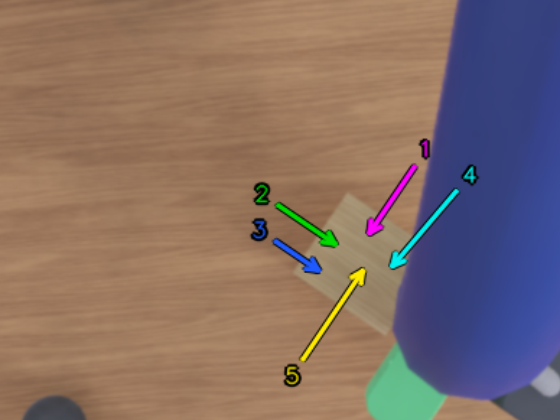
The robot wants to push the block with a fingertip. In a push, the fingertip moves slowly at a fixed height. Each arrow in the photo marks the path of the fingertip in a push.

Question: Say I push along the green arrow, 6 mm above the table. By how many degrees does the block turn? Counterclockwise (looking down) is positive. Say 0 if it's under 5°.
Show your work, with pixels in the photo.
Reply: The push goes from [277, 205] to [334, 243].
In the photo, it goes mostly right.
The center of mass is at [366, 265].
The push's line passes through the center of mass.
Pushing right, through the center of mass, slides it with almost no turn.
Answer: 0
